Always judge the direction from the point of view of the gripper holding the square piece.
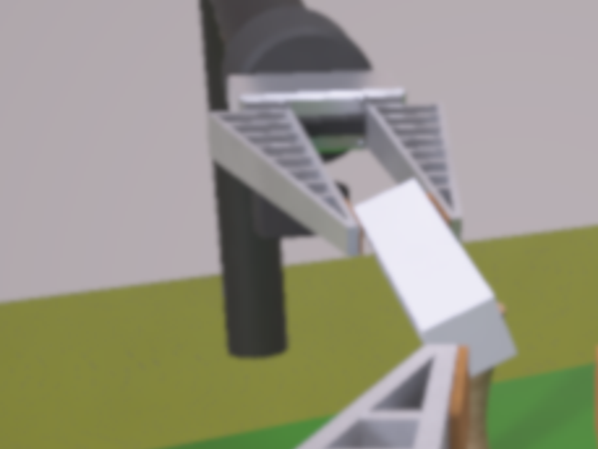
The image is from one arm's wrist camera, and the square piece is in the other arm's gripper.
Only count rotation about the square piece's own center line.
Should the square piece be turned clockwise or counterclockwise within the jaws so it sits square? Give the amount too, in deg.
Counterclockwise, 24 degrees
